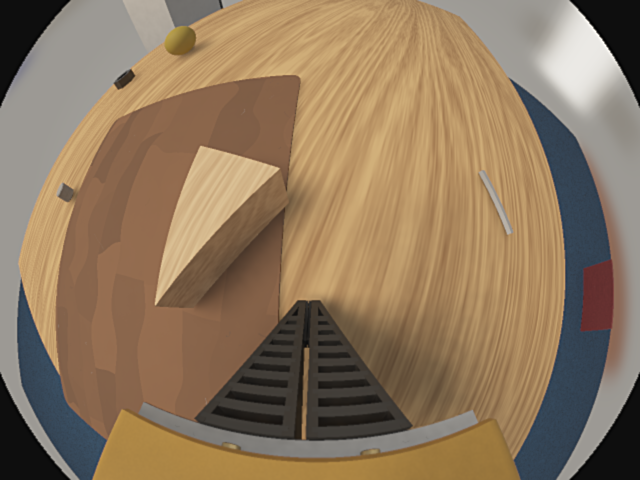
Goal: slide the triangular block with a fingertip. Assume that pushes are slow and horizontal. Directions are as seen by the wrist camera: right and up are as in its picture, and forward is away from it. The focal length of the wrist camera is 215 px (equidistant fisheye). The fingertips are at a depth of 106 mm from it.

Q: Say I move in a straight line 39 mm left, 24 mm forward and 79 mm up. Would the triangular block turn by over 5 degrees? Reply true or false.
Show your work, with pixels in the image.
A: The push goes from (309, 304) to (251, 168).
In the image, it goes mostly up.
The center of mass is at (219, 215). Projected to the push's height, it's at (228, 223).
The push's line passes right of the center of mass.
Pushing up, right of the center of mass, turns it counterclockwise.
Answer: true
